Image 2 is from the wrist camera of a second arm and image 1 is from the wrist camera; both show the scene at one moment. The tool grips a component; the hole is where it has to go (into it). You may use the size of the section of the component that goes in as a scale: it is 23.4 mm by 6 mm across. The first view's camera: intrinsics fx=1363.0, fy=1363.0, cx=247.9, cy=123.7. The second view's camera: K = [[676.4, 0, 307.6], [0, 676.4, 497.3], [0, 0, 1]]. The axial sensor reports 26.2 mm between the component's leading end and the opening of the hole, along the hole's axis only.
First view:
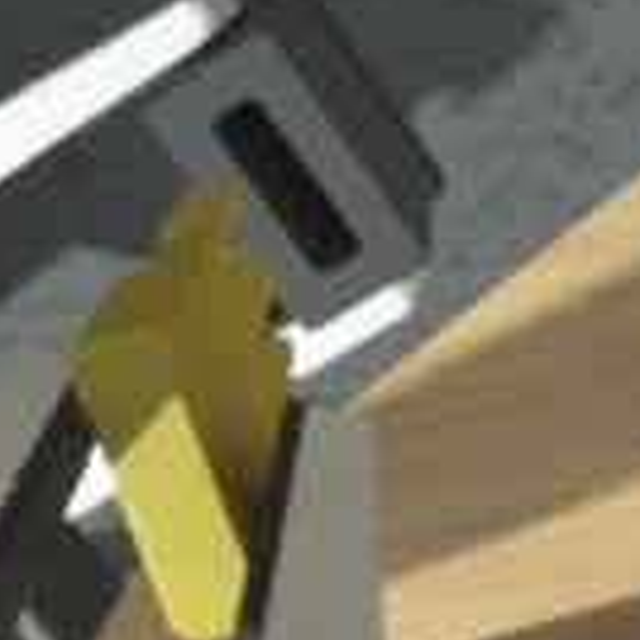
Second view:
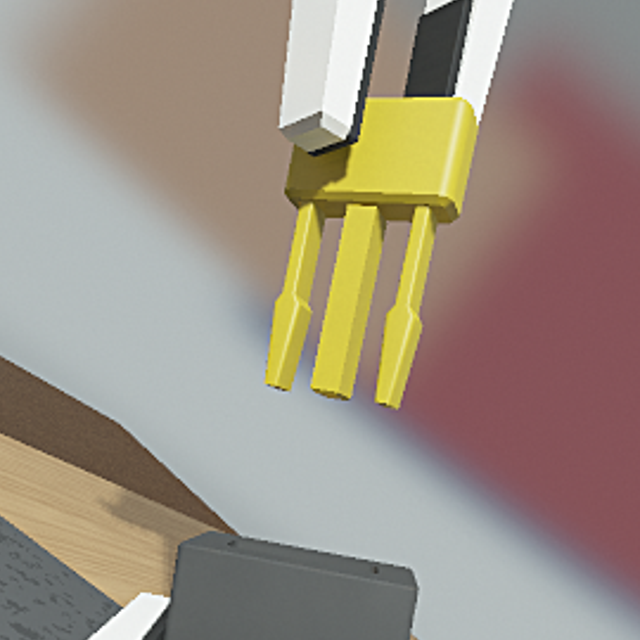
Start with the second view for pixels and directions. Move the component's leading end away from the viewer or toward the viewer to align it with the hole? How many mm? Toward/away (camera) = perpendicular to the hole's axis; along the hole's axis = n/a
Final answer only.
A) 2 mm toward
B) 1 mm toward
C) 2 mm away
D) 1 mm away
C
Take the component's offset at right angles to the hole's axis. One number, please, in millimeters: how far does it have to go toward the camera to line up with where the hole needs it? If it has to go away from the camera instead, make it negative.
-2 mm
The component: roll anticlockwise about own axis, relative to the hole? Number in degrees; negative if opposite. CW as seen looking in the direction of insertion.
-17
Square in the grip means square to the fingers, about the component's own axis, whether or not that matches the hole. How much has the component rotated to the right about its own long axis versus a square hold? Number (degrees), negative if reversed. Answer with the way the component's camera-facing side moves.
+29
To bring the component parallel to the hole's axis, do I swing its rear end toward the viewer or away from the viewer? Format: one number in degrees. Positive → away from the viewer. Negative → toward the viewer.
-1
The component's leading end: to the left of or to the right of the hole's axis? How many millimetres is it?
0 mm
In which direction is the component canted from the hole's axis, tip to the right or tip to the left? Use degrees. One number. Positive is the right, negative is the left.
-2
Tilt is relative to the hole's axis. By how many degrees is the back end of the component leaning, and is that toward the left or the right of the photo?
2°, toward the right.
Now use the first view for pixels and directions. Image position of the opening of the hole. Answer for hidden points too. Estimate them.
(286,186)
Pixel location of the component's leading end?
(240,273)
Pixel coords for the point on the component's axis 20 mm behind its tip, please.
(215,355)
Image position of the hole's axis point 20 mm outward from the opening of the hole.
(265,242)
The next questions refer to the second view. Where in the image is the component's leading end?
(330,396)
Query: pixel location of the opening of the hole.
(303,556)
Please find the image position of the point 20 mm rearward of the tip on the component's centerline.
(356,270)
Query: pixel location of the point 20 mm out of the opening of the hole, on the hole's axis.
(324,435)
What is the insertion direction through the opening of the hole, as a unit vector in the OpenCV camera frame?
[-0.17, 0.98, 0.07]
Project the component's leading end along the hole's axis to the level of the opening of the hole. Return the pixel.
(302,558)
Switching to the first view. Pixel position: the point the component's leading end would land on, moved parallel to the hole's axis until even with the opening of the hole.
(271,197)
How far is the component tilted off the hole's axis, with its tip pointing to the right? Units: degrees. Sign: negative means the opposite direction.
-2
